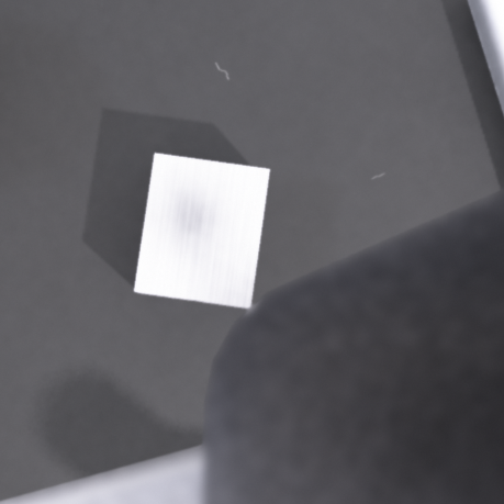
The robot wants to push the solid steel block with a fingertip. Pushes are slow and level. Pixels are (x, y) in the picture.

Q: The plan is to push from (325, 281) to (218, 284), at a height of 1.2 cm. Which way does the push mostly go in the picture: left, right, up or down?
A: left

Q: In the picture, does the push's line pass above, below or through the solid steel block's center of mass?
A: Below it

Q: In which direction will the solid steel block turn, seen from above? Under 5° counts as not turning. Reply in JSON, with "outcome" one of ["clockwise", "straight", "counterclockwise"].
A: {"outcome": "clockwise"}
